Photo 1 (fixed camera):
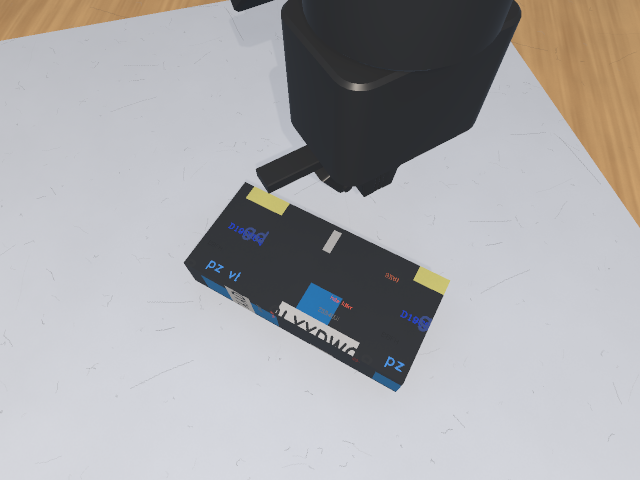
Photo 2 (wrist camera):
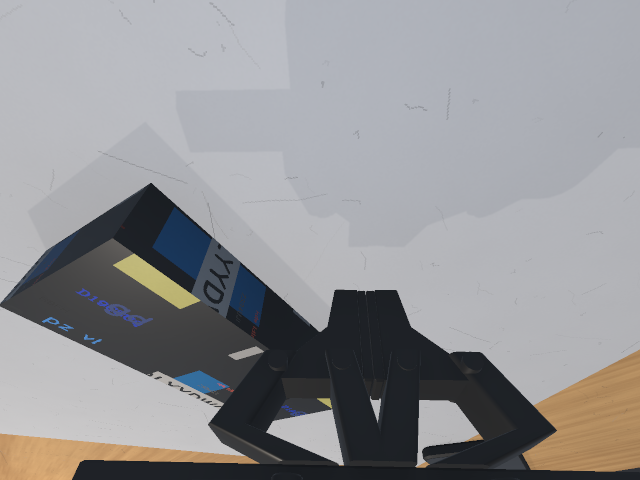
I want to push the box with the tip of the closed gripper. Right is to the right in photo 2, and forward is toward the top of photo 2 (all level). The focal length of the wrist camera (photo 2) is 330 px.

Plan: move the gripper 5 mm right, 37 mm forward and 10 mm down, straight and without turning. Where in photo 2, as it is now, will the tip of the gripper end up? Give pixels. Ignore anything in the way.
(395, 180)

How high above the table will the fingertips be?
7 mm

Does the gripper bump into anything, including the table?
No

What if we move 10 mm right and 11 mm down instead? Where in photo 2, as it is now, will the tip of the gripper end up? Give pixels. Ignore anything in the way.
(391, 274)

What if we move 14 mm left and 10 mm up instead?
(316, 330)

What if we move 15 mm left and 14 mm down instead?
(317, 267)

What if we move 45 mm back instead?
(353, 369)
